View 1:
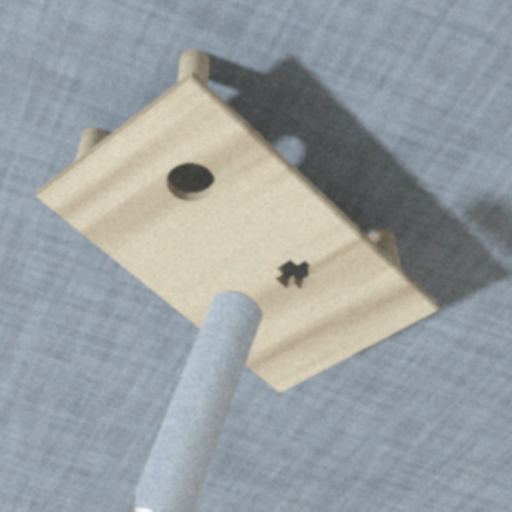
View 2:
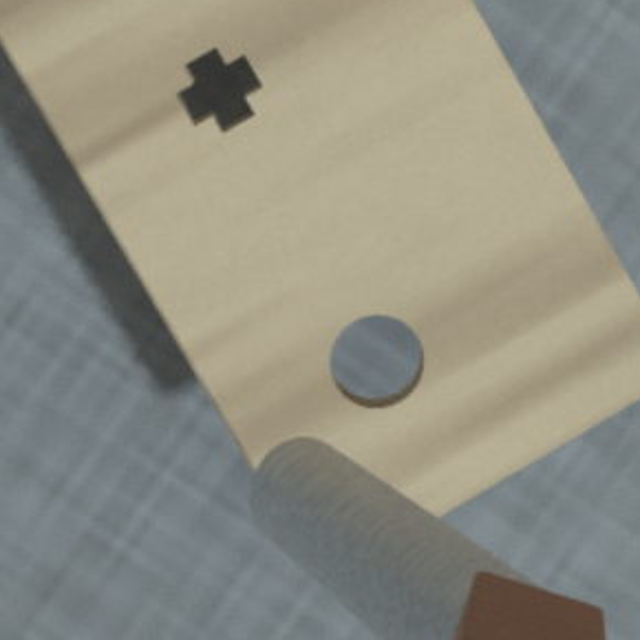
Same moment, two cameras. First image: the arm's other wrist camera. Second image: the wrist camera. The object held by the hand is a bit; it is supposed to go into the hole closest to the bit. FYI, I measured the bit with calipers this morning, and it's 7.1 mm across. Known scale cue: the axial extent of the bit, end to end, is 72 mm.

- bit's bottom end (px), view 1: [239, 303]
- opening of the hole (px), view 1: [190, 182]
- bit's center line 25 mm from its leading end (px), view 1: [175, 472]
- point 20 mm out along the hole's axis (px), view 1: [185, 268]
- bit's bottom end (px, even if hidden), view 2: [295, 488]
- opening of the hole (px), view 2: [376, 361]
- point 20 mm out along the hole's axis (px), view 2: [399, 463]
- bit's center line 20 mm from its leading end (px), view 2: [427, 590]
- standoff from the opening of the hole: 26.8 mm
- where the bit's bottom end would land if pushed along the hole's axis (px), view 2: [286, 347]
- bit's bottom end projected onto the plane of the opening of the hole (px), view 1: [238, 182]
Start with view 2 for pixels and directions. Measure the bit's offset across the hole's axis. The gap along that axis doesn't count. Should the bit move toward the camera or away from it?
away
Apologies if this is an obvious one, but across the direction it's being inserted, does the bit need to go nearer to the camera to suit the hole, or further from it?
further
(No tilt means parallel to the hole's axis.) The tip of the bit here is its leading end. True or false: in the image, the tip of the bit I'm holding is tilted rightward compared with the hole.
False
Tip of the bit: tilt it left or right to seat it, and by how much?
Right by 21°
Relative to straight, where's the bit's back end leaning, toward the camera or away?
It's leaning toward the camera.
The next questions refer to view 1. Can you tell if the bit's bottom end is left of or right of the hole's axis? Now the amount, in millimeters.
right, 7.7 mm
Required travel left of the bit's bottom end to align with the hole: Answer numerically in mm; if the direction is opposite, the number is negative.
7.7
